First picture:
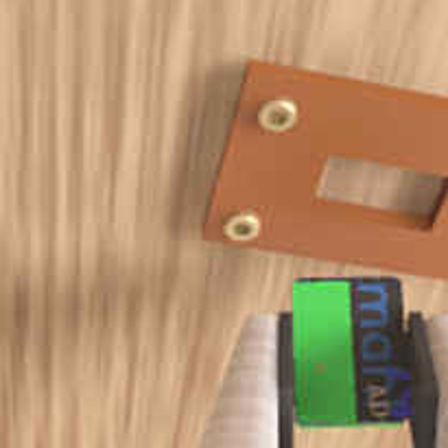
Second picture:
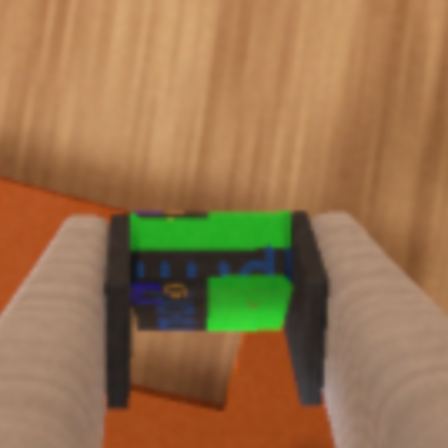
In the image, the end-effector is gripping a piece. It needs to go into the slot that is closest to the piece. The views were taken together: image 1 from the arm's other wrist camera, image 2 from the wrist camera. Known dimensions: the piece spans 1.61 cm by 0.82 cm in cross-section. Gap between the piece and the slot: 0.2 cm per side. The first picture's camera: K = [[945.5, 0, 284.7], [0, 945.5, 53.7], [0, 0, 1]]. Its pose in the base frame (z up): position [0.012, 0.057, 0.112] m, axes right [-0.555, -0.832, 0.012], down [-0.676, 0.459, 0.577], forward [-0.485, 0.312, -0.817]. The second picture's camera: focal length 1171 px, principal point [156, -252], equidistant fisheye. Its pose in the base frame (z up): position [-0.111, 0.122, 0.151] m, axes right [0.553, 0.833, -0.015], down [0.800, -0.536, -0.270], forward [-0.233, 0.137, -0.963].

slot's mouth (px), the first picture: [381, 195]
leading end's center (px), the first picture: [344, 282]
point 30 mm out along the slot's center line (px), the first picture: [403, 357]
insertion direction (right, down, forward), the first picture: [-0.01, -0.58, 0.82]
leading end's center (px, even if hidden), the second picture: [208, 299]
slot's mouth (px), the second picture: [157, 350]
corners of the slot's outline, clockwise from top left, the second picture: [90, 285], [248, 323], [224, 412], [66, 374]
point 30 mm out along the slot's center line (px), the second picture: [153, 419]
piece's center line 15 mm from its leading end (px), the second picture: [210, 262]
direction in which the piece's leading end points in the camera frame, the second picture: [0.03, 0.67, 0.74]
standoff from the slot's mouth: 9.9 mm
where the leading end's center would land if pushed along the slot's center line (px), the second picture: [206, 284]
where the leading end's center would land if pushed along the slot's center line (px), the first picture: [340, 235]

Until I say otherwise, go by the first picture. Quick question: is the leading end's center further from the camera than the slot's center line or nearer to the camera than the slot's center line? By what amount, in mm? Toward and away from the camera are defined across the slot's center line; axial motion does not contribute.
7.9 mm further

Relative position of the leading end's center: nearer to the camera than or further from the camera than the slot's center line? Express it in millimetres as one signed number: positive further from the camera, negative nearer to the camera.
7.9

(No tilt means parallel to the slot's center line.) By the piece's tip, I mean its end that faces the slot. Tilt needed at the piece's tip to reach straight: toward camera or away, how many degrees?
Away, 26°

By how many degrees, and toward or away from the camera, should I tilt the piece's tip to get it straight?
26 degrees, away from the camera.

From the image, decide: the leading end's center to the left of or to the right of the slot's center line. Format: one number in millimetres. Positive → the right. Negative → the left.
-7.0

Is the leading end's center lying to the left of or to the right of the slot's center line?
left

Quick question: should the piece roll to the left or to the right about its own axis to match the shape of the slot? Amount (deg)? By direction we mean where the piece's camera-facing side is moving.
14° right

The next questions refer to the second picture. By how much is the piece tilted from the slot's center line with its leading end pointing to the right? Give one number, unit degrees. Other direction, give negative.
1

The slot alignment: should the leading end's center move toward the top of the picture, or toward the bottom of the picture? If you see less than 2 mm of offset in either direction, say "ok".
down

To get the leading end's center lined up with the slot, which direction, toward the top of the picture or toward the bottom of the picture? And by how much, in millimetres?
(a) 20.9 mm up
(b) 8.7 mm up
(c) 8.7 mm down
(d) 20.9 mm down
c
